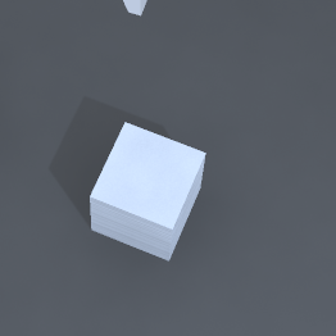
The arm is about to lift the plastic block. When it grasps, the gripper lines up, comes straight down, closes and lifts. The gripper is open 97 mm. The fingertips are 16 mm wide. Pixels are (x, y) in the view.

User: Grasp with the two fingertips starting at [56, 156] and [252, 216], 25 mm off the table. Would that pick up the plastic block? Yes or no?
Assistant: Yes
